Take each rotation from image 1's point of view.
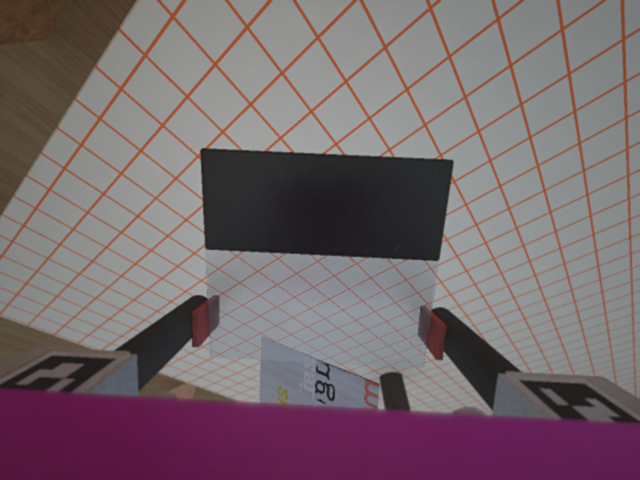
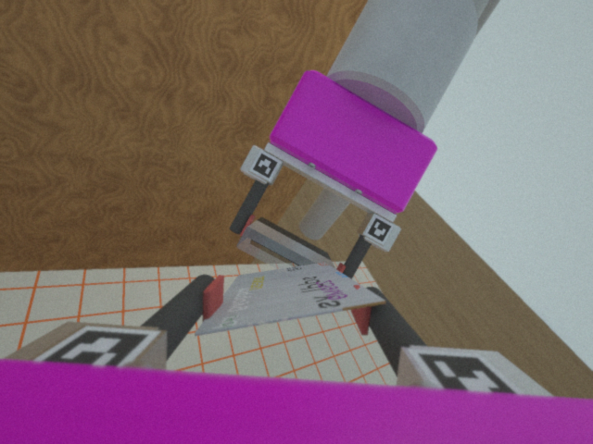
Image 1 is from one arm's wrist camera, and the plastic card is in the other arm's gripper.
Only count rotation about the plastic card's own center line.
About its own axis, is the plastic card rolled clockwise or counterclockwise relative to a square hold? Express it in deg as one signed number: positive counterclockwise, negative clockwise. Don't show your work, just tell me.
-12.0
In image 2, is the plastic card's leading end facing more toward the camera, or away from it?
Away
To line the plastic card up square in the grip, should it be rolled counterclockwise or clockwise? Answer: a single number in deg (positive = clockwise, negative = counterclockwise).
-12.0
